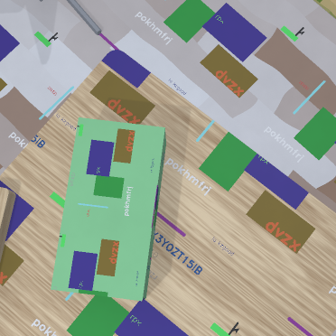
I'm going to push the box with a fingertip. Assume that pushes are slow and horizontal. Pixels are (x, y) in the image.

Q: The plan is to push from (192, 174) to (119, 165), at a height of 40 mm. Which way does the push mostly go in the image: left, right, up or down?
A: left

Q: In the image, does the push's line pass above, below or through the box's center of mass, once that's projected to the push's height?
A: Above it

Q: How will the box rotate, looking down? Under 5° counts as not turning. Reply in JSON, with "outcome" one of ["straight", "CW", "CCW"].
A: {"outcome": "CCW"}
